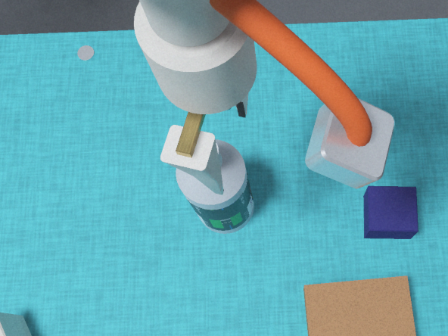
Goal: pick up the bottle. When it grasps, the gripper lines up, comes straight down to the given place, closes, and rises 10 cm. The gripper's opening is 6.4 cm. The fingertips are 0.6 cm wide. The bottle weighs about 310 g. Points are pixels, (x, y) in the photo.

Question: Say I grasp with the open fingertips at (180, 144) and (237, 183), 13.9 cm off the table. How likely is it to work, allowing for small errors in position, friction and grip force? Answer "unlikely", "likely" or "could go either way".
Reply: likely
